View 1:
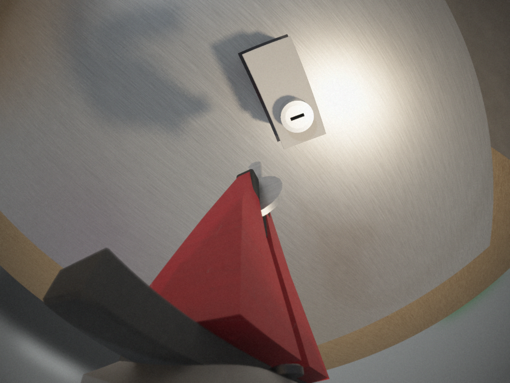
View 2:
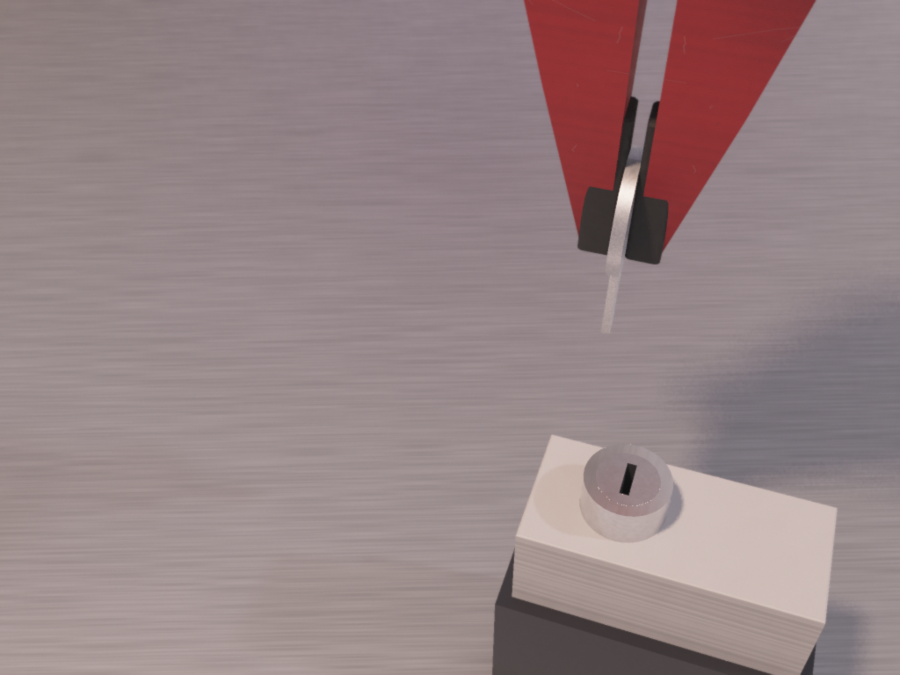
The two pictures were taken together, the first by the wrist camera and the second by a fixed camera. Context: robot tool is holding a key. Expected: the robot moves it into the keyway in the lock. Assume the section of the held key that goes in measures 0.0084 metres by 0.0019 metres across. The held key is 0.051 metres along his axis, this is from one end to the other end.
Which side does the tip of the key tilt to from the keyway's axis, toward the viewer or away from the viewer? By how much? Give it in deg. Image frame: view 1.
Away, 1°

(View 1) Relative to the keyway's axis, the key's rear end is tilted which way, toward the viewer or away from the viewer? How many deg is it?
Toward, 1°

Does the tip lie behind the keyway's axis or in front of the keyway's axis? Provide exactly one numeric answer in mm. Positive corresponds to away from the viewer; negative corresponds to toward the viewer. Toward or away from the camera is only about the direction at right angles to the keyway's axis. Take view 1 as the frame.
+18.6

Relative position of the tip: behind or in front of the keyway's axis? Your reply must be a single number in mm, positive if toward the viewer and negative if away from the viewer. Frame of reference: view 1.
-18.6

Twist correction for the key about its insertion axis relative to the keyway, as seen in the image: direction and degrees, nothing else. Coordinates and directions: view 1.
clockwise 3°

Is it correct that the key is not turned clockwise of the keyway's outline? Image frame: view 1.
Yes
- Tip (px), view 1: (254, 163)
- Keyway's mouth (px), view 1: (297, 116)
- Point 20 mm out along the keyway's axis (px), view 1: (304, 126)
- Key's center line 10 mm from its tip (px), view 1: (254, 171)
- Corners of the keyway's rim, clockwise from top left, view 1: (289, 117), (303, 112), (304, 116), (291, 121)
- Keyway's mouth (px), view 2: (628, 479)
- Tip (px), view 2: (606, 329)
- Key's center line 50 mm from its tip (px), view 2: (634, 161)
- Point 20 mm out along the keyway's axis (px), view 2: (638, 421)
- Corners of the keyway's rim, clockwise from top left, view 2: (627, 463), (637, 465), (628, 495), (618, 493)
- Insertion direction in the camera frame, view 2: [0.01, 0.70, 0.72]
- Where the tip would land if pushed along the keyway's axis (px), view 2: (602, 360)
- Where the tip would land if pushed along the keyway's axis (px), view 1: (254, 156)
